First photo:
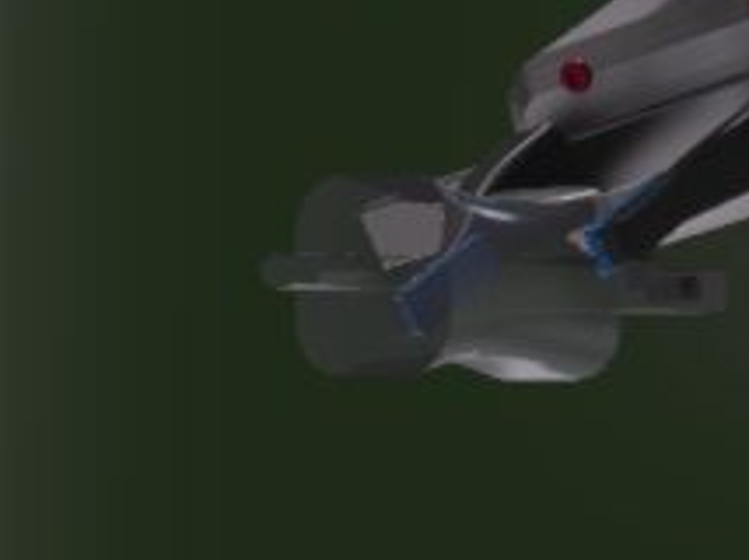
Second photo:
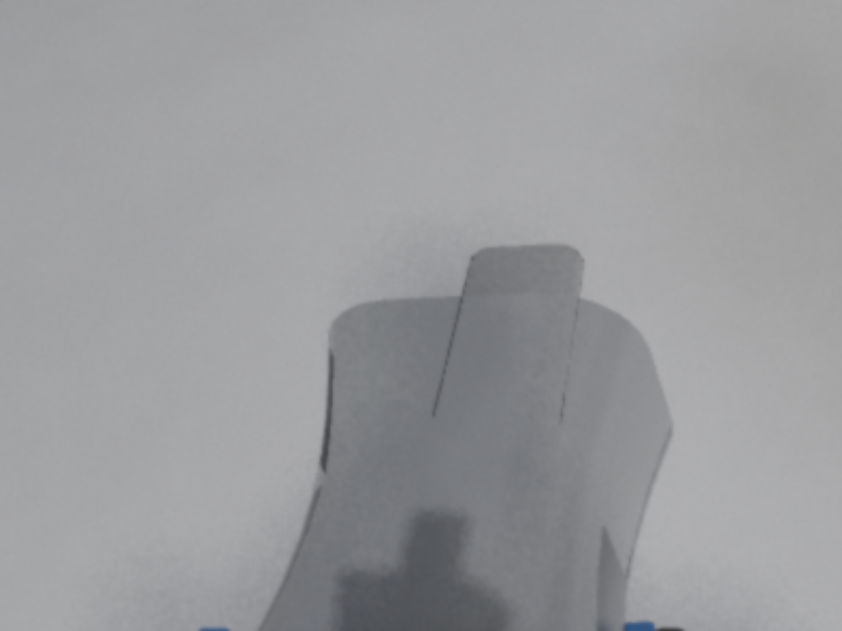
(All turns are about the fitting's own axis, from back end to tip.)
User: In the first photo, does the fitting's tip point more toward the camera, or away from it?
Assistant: toward

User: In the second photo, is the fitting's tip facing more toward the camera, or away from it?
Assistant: away

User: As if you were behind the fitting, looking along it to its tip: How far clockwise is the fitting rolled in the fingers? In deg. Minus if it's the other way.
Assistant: -15
